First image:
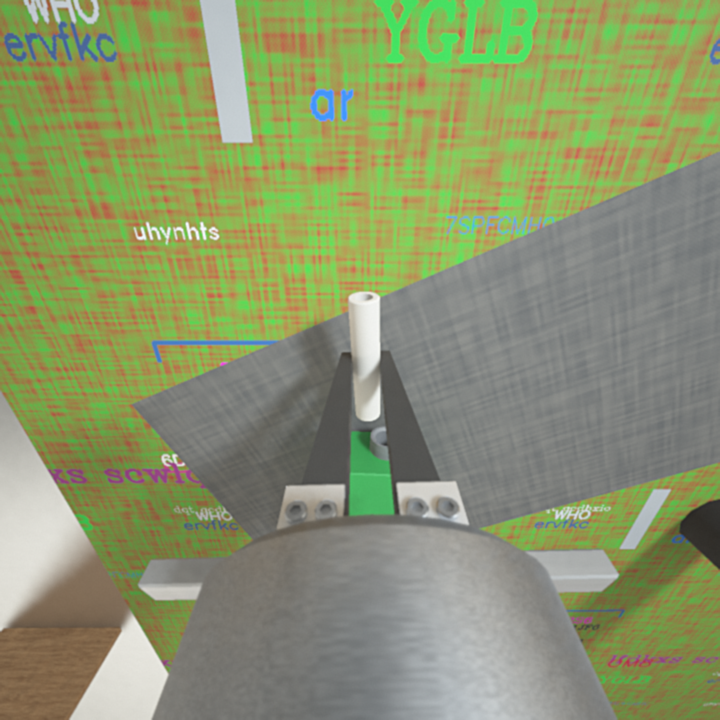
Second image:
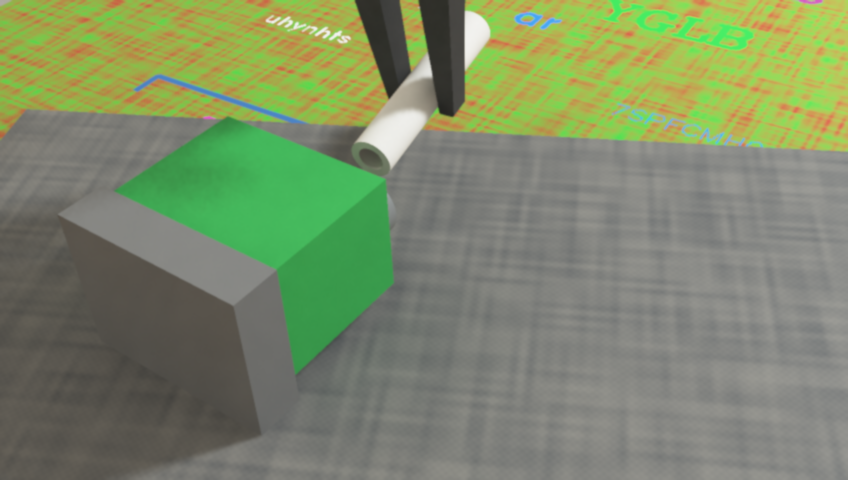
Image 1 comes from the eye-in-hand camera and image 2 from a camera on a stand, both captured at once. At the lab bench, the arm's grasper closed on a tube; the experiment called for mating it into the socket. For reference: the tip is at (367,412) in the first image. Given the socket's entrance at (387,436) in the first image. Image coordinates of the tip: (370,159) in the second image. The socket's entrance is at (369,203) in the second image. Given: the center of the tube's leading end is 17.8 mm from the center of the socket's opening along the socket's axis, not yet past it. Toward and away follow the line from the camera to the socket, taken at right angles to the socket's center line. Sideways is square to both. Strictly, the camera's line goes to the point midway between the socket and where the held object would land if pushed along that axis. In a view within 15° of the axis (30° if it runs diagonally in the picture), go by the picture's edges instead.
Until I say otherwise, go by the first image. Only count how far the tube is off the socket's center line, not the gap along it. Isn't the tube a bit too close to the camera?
Yes
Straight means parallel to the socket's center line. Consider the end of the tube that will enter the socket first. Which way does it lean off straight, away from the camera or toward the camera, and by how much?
Away from the camera, 11.0°
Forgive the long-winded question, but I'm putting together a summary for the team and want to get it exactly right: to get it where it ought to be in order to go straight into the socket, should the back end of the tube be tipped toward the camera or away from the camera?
Away
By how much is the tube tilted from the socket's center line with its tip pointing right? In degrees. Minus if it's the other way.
4.6
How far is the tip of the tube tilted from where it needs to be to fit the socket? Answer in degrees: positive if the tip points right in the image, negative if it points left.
+4.6°
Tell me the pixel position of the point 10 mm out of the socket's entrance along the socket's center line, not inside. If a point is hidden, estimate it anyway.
(388,423)
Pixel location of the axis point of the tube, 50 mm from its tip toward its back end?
(365,338)
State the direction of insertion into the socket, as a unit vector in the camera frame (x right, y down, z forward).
[-0.06, 0.91, 0.40]
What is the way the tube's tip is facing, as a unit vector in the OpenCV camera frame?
[0.04, 0.83, 0.56]
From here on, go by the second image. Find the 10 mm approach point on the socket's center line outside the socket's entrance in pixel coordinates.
(389,187)
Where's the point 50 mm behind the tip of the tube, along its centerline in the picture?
(444,63)
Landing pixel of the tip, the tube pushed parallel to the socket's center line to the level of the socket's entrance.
(335,187)
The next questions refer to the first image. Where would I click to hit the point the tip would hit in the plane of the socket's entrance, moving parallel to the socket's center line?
(365,436)
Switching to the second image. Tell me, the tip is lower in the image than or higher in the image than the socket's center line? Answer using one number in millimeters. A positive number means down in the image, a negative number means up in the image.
-10.4
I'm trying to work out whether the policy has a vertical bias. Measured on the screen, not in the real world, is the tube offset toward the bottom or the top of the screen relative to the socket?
Top
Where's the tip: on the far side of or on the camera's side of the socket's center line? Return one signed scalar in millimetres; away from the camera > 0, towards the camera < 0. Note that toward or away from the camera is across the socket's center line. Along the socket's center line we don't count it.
8.2
